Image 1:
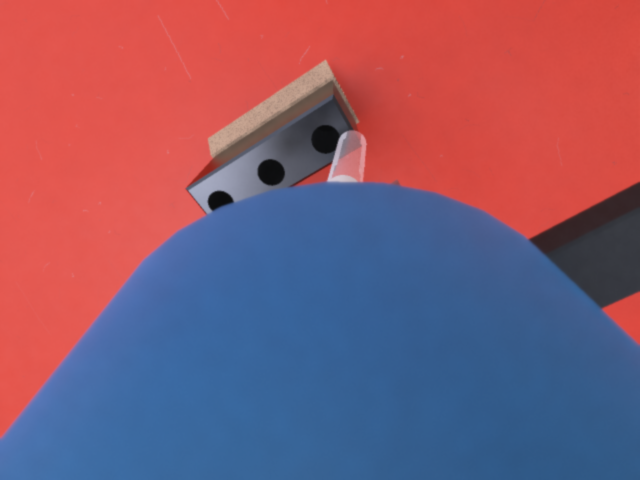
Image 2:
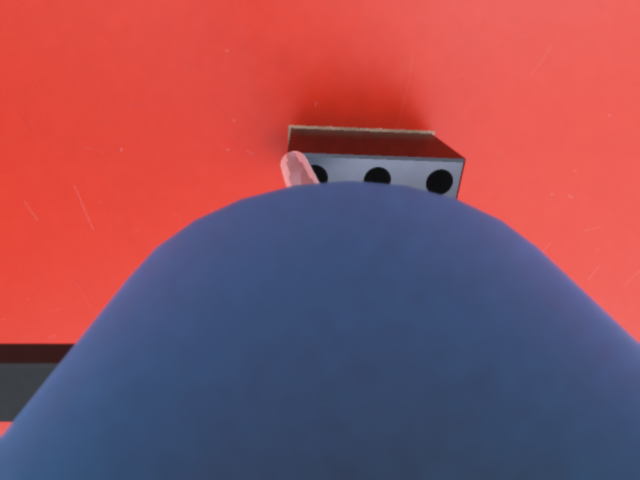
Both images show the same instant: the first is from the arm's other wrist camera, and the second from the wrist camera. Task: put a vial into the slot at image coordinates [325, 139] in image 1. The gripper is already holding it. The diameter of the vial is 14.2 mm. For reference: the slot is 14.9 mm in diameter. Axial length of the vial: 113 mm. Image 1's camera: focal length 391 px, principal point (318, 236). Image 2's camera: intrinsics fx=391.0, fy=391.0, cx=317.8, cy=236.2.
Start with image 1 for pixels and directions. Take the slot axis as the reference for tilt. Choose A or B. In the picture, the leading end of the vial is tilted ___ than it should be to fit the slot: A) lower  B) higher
B

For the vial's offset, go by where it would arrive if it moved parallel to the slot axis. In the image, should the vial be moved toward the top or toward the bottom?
Top

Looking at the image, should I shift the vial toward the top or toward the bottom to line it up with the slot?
Shift it toward the top of the image.

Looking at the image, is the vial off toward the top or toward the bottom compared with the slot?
It's off toward the bottom of the image.

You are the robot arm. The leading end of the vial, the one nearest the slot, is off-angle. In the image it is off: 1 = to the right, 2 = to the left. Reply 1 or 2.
1

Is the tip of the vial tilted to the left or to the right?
The tip is tilted to the right.

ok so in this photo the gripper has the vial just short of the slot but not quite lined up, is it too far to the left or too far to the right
too far to the right

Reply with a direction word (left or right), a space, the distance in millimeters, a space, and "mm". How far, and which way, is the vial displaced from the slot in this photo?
right 13.5 mm
